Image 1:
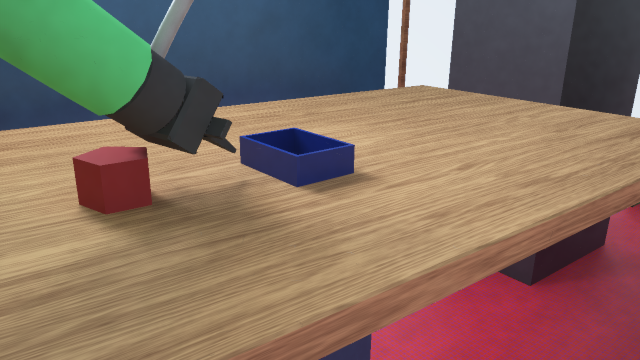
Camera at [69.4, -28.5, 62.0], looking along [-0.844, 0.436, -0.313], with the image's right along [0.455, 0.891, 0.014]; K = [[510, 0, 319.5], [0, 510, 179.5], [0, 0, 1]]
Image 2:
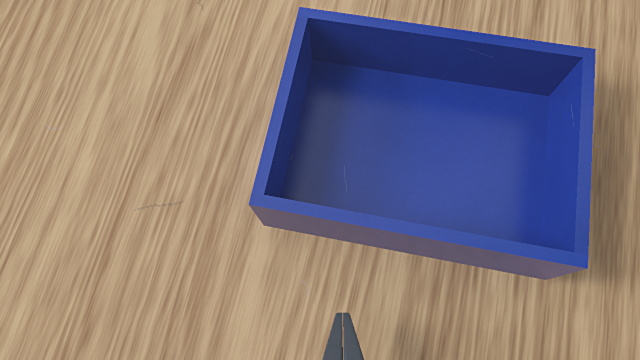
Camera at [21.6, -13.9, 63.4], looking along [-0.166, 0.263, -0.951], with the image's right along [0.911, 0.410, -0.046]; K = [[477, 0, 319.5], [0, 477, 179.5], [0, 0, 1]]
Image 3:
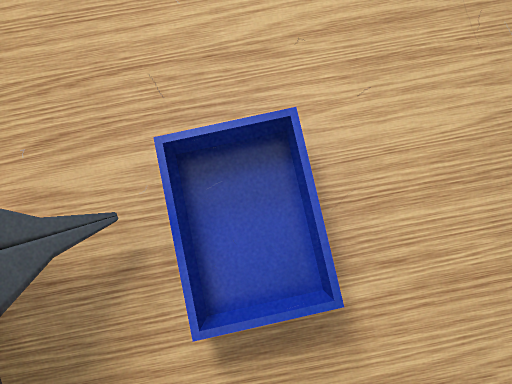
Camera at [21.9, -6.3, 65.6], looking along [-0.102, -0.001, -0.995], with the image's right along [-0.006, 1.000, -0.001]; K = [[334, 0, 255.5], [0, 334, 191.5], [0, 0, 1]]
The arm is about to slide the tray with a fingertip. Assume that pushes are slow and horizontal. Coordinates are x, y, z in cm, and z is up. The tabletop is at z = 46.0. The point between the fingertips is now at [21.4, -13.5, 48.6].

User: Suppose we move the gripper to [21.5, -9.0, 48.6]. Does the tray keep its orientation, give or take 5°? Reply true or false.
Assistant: true
